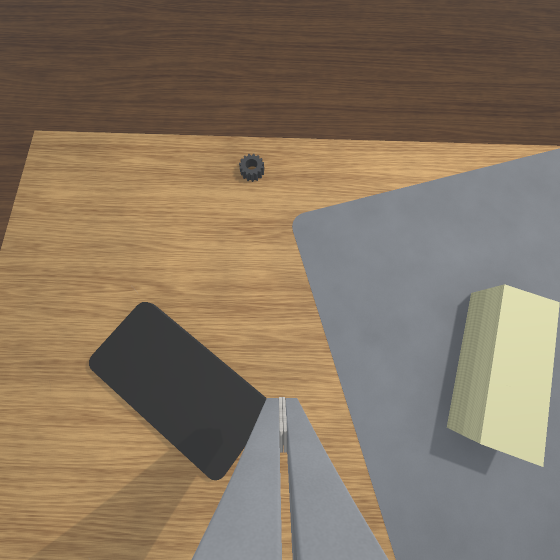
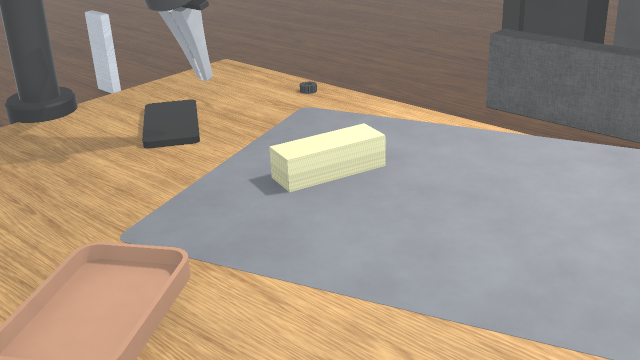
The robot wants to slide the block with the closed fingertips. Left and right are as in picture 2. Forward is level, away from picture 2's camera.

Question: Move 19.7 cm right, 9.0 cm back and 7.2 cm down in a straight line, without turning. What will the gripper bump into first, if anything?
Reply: The block
